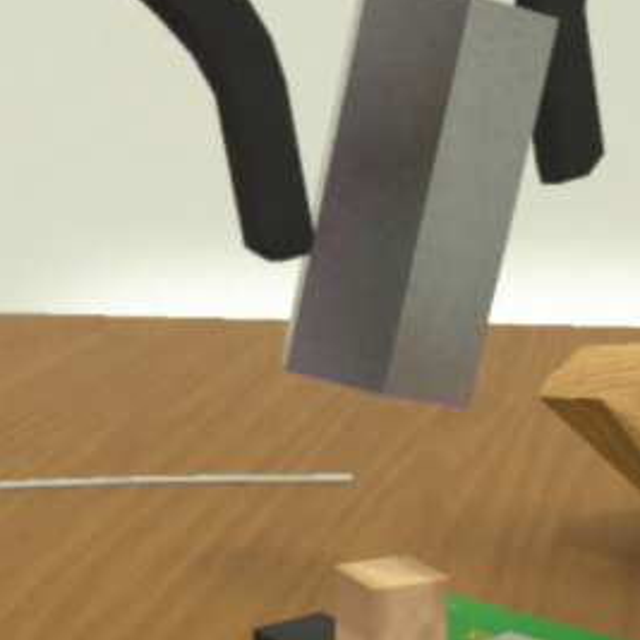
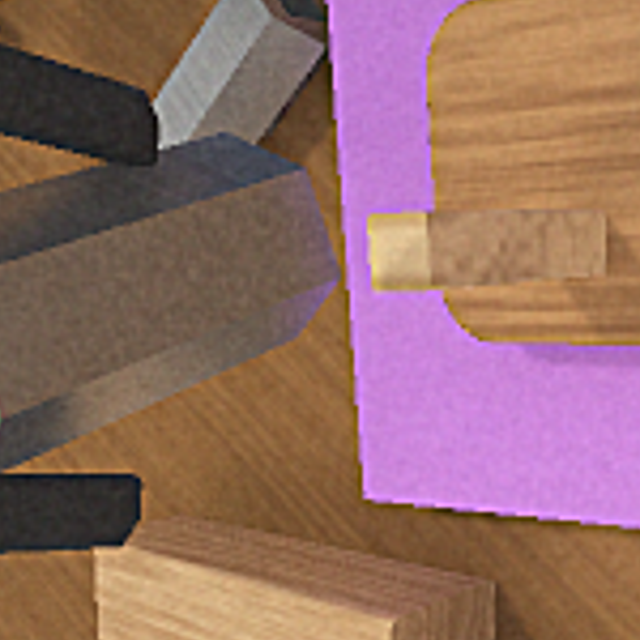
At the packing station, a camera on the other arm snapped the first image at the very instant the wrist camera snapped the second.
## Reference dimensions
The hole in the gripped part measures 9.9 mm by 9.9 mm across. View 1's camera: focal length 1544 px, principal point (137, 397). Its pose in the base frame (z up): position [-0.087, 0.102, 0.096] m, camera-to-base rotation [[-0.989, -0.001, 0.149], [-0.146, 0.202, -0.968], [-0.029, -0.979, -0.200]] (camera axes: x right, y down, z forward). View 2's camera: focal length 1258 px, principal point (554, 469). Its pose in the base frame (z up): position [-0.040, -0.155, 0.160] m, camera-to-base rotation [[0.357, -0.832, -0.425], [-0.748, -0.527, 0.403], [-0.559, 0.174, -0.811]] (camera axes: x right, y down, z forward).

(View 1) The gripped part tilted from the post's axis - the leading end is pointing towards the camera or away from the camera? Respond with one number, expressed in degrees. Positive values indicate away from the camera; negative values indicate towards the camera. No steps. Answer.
-6
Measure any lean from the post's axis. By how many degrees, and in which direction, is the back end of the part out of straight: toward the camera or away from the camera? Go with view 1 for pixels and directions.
6°, away from the camera
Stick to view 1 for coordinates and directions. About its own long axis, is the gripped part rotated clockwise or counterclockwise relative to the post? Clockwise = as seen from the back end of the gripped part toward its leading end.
clockwise
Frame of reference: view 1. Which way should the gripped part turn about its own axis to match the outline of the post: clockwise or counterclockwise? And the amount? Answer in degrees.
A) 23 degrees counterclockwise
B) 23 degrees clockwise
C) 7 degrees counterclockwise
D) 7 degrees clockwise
A
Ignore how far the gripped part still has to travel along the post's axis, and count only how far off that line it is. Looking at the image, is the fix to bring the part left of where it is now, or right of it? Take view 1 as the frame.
The fix is to bring it right.
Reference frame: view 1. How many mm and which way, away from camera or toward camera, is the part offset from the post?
1 mm toward the camera.
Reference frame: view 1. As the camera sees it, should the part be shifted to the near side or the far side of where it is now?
the far side
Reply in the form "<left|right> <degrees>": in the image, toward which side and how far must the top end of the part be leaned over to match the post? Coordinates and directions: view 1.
left 12
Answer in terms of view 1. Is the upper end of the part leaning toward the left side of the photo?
No
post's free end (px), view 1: (390, 571)
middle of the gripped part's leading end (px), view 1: (371, 383)
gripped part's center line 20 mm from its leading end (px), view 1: (411, 201)
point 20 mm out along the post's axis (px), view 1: (391, 397)
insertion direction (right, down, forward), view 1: [0.03, 0.98, 0.20]
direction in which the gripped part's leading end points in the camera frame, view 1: [-0.19, 0.97, 0.13]
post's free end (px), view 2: (398, 252)
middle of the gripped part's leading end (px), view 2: (263, 236)
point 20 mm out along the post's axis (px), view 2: (277, 258)
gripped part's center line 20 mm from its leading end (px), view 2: (113, 290)
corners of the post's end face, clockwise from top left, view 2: (366, 214), (426, 210), (431, 291), (372, 292)
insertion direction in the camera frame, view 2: [0.56, -0.17, 0.81]
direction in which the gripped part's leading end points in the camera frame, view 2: [0.55, -0.40, 0.74]
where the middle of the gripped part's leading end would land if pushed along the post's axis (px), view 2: (397, 232)
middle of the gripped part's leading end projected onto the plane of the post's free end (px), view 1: (371, 574)
